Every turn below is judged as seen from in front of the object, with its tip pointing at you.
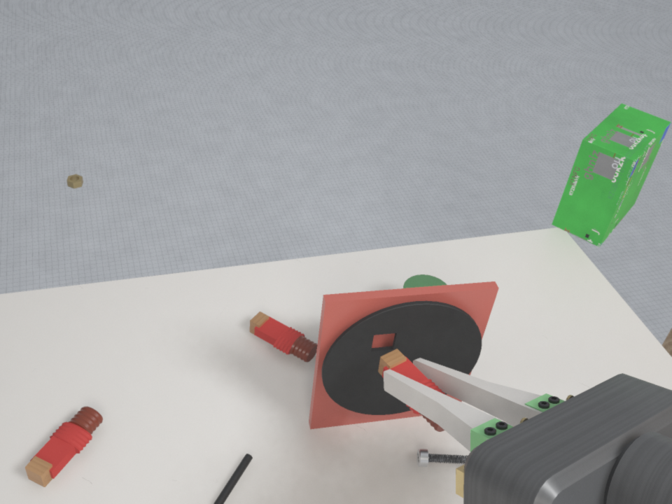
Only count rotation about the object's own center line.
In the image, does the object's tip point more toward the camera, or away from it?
Away
